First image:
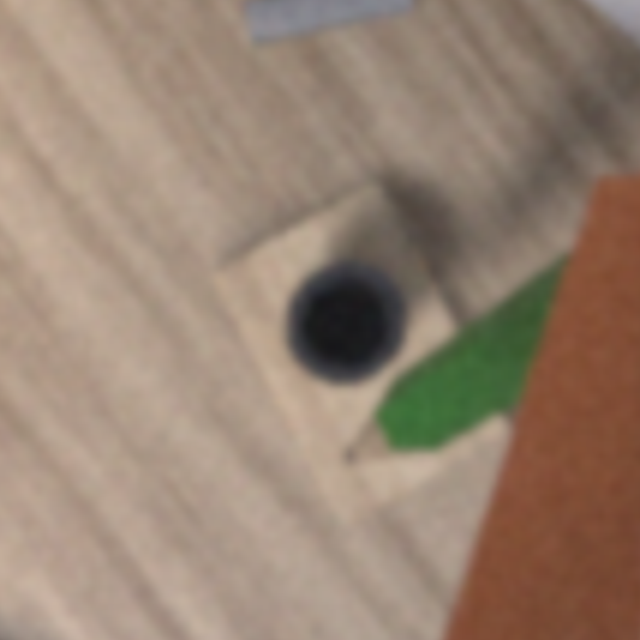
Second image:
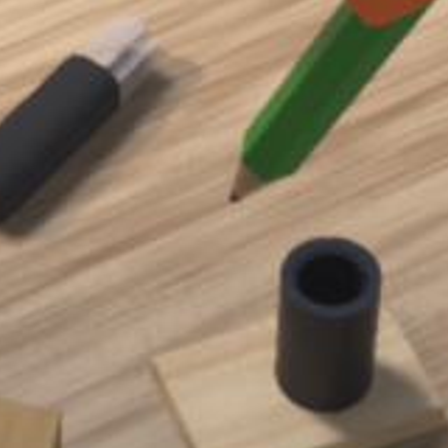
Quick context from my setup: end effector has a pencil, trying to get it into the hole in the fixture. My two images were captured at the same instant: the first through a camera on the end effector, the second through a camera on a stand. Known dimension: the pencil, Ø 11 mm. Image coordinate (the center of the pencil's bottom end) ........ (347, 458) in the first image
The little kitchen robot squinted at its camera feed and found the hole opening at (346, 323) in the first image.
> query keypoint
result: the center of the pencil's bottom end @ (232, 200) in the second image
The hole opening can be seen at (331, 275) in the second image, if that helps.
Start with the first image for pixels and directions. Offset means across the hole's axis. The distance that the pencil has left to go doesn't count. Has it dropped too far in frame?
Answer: Yes
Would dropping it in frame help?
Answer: No
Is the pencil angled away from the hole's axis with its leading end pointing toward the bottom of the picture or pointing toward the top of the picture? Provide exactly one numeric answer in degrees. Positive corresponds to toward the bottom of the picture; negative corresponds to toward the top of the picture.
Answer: 16
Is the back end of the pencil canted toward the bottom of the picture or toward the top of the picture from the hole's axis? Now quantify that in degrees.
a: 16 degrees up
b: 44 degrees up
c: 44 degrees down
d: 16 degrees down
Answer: a
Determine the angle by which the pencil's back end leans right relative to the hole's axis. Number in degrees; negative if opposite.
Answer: 19
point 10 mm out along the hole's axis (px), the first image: (346, 323)
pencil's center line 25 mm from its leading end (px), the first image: (412, 415)
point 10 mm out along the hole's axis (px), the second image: (333, 240)
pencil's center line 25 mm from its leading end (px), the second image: (269, 153)
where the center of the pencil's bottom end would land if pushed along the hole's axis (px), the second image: (229, 268)
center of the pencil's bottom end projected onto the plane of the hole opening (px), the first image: (348, 450)
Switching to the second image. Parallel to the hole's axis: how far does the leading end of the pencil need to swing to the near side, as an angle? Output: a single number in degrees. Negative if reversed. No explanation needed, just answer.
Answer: 20
